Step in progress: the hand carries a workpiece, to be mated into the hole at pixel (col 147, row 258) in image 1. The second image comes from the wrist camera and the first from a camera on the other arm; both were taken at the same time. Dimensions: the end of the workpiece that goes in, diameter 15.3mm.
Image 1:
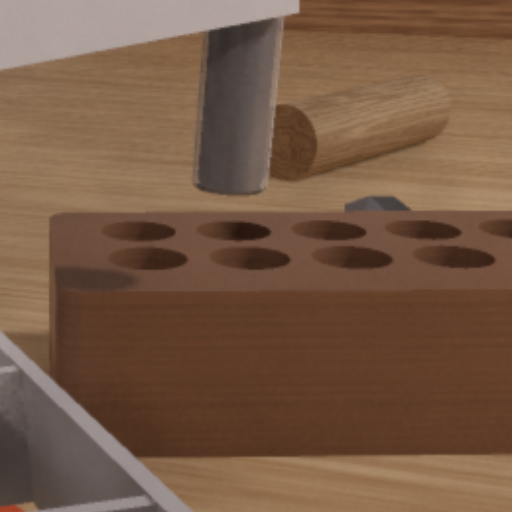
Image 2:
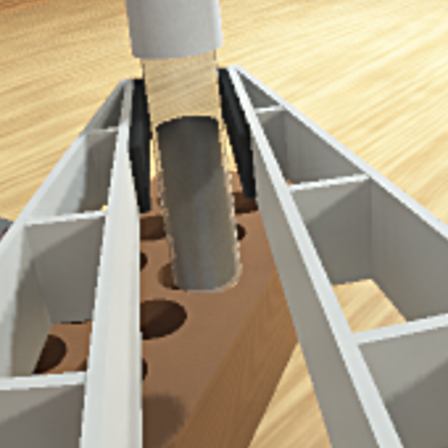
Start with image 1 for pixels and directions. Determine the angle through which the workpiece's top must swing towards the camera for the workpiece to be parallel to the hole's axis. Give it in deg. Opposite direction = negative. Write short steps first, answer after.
If it were straight, the workpiece would be seen about 77° from end-on
It's seen about 78° from end-on
Its top leans 78 - 77 = 1° further from the camera, so its lower end points nearer to the camera
=> 1

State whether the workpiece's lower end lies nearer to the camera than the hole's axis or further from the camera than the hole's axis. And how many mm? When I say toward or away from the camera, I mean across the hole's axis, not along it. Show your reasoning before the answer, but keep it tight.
Image 1: lower end at (229, 188), hole at (147, 258)
Image 2: lower end at (208, 279), hole at (110, 372)
Let g be the gap along the axis, d the offset away from image 1's camera, and s the offset to the right in image 1
s ≈ 16.8 mm
In image 1 it looks 14.6 mm out along the axis: 0.96 g + 0.28 d - 0.01 s = 14.6
In image 2 it looks 26.3 mm across the axis (right is positive): -0.7 d + 0.72 s = 26.3
Solving: g = 21.3 mm, d = -20.3 mm
=> 20.3 mm nearer
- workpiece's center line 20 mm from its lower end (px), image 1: (237, 88)
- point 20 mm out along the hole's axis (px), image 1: (149, 171)
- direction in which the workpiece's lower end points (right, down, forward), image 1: [-0.04, 0.94, 0.34]
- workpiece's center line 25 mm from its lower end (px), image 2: (193, 176)
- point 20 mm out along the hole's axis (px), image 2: (92, 304)
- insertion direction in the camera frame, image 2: [0.09, 0.95, 0.31]
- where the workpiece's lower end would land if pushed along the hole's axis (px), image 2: (219, 353)
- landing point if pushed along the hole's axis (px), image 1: (223, 288)

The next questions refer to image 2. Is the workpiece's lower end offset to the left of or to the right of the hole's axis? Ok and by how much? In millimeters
26.5 mm right

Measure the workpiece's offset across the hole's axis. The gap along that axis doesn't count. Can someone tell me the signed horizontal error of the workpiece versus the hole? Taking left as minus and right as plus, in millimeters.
+26.5 mm
